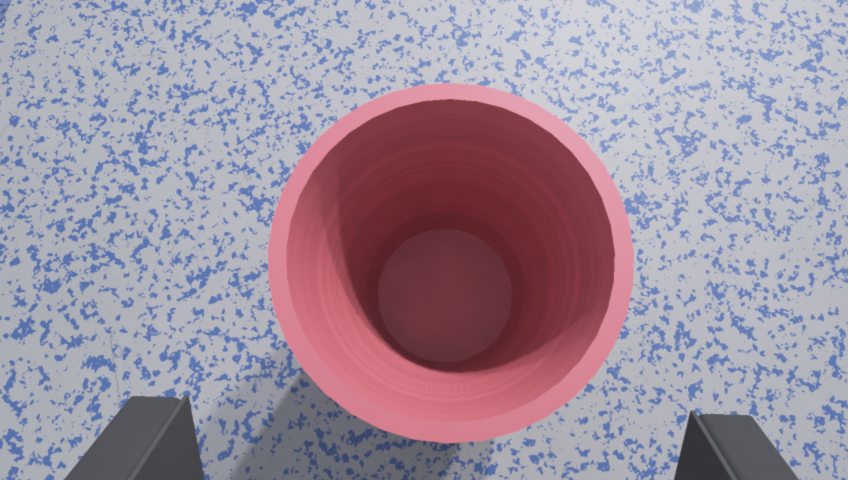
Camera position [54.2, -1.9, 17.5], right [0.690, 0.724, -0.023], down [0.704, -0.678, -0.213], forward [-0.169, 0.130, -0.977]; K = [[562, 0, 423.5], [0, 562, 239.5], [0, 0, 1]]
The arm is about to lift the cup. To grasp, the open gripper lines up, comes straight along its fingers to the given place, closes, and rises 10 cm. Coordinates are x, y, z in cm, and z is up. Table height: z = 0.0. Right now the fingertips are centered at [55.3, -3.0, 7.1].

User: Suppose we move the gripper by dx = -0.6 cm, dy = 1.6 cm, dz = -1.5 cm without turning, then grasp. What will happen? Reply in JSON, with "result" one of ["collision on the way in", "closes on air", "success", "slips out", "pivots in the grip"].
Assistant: {"result": "success"}
